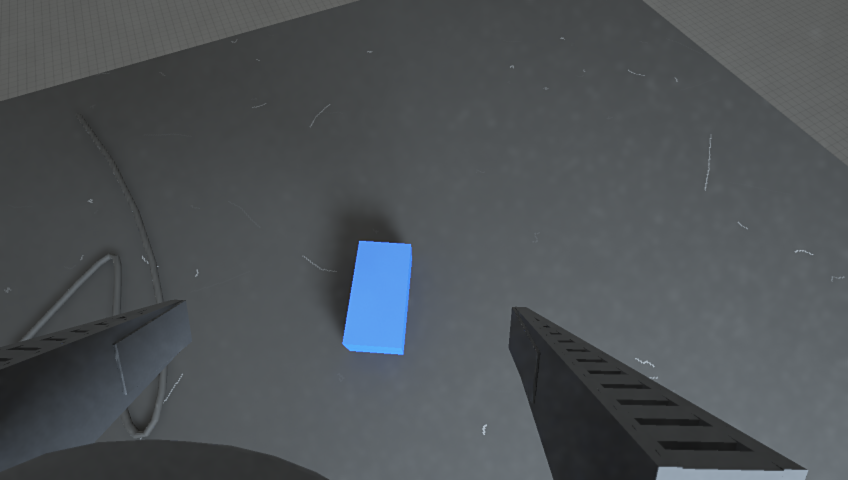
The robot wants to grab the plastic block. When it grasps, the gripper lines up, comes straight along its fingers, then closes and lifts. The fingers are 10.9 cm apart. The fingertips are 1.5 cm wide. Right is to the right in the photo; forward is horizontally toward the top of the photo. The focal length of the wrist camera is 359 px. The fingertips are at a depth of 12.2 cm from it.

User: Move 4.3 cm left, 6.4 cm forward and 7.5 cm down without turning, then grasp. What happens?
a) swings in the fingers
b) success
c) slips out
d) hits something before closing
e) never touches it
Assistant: d
